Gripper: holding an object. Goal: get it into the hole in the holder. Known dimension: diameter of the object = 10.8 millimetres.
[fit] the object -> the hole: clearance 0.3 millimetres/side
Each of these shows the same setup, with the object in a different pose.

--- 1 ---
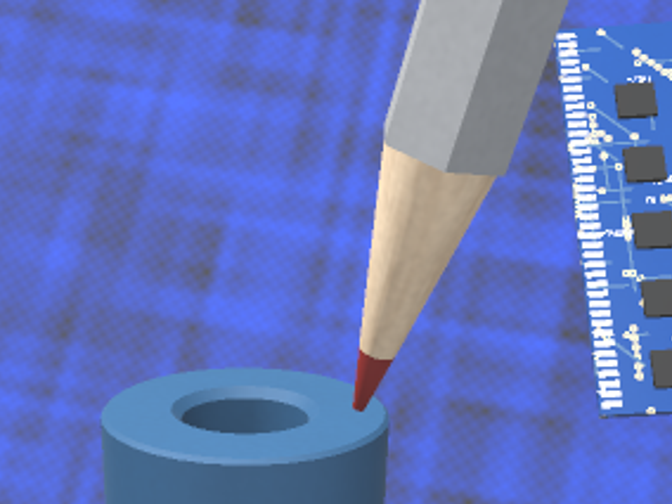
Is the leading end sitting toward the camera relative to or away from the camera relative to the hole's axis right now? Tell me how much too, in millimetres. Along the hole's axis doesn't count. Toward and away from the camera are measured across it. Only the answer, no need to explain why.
Toward, 0.2 mm
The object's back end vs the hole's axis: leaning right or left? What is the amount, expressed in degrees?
Right, 13 degrees
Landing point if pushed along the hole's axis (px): x=358, y=411

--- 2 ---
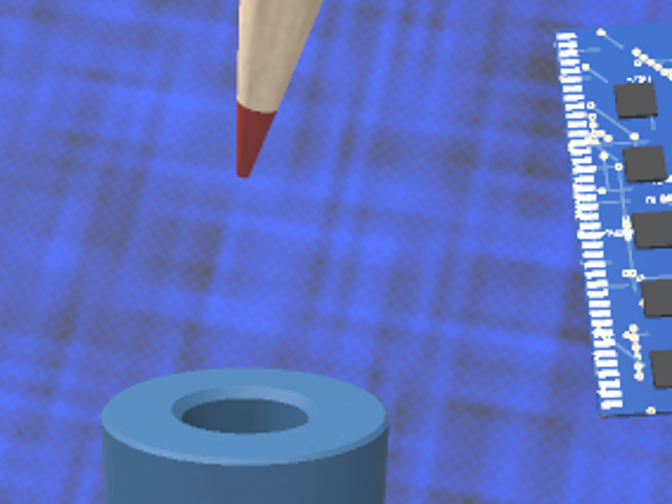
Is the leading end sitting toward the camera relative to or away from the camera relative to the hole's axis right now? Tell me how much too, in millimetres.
Toward, 2.2 mm
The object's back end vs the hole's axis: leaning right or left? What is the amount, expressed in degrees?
Right, 11 degrees
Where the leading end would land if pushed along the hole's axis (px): x=242, y=416

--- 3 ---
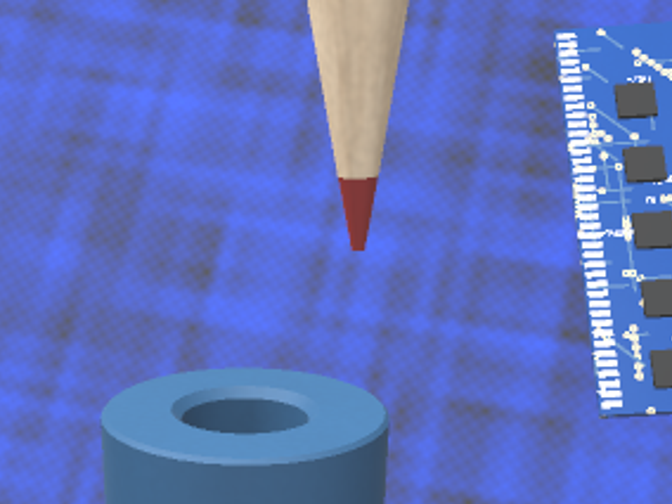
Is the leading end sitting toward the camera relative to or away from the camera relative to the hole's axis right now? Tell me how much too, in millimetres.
Toward, 2.0 mm
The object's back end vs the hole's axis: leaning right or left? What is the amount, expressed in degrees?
Left, 3 degrees
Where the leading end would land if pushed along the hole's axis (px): x=350, y=417

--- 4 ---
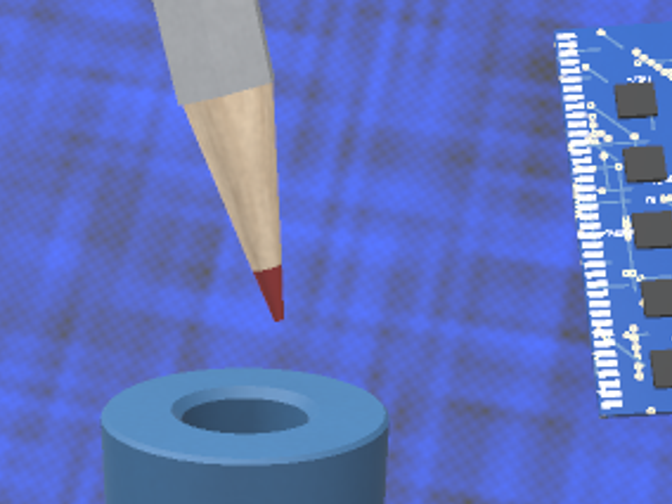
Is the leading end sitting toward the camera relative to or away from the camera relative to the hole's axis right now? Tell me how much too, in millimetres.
Away, 25.5 mm
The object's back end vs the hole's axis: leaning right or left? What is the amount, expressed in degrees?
Left, 14 degrees
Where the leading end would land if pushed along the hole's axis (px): x=278, y=332

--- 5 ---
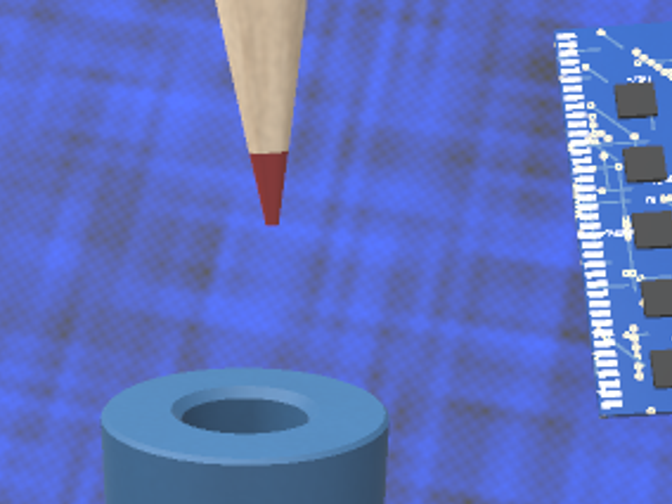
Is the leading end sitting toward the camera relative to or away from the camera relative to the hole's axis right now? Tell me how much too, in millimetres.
Away, 0.5 mm
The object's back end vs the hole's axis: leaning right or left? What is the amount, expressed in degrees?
Left, 3 degrees
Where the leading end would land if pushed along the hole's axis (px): x=269, y=406

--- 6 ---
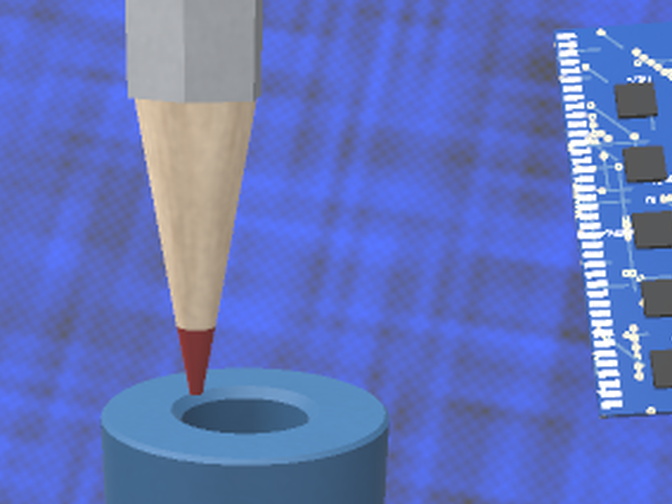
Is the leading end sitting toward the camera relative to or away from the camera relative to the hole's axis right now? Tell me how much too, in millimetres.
Toward, 4.5 mm
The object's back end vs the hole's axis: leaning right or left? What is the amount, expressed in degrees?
Right, 1 degree
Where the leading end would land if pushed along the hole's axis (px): x=196, y=425

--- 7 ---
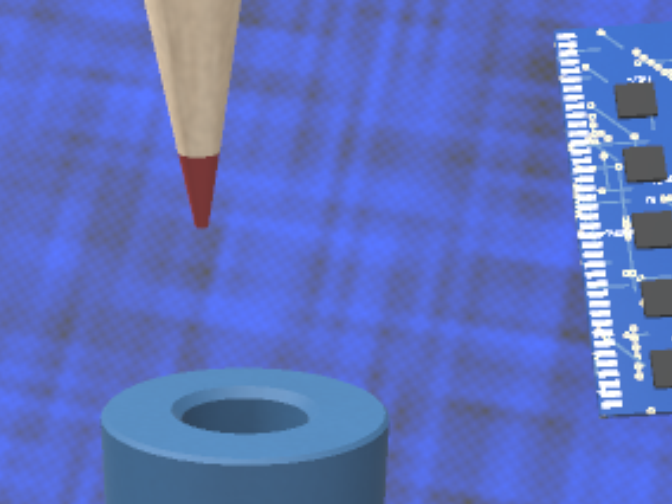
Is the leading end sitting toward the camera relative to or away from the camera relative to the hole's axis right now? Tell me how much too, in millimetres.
Toward, 4.5 mm
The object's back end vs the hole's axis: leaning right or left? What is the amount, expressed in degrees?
Left, 1 degree
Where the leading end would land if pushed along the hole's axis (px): x=204, y=425
